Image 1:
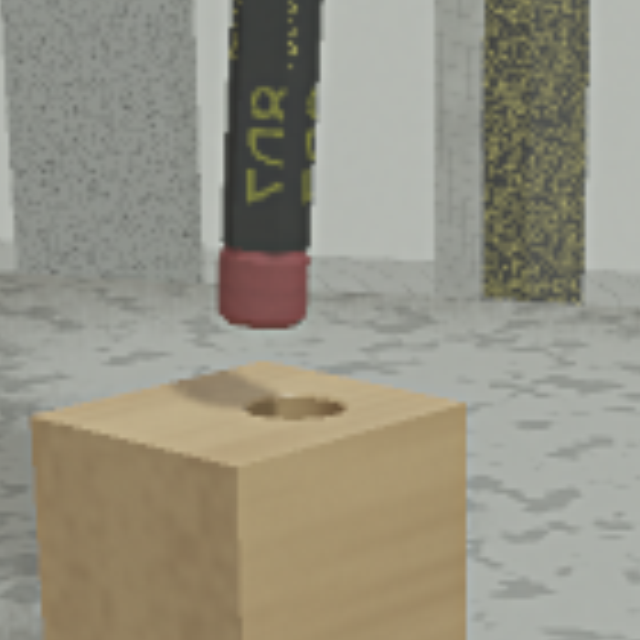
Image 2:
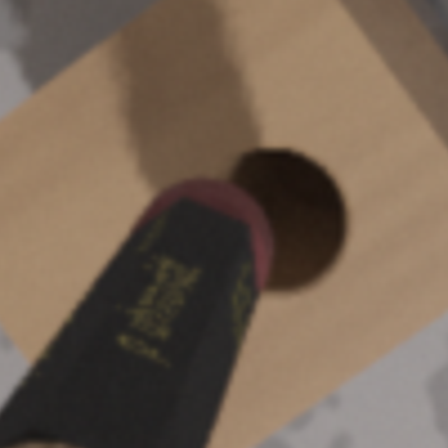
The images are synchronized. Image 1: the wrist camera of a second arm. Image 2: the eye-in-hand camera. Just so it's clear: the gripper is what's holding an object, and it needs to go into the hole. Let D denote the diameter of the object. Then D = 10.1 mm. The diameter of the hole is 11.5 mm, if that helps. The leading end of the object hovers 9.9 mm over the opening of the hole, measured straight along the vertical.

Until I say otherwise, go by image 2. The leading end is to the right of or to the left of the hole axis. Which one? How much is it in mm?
left, 4 mm
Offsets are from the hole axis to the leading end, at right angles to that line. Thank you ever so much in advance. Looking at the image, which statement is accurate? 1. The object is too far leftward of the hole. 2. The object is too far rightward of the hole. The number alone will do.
1
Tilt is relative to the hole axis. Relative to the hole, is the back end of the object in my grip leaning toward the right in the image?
Yes
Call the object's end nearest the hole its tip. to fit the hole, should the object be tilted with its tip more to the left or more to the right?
right
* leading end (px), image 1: [261, 321]
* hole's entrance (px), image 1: [295, 406]
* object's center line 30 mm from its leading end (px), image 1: [274, 45]
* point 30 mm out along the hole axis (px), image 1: [289, 137]
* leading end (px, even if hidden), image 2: [204, 244]
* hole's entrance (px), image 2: [273, 220]
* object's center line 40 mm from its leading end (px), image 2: [131, 384]
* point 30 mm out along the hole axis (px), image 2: [207, 303]
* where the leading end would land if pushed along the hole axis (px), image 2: [226, 220]
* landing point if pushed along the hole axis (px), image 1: [263, 408]
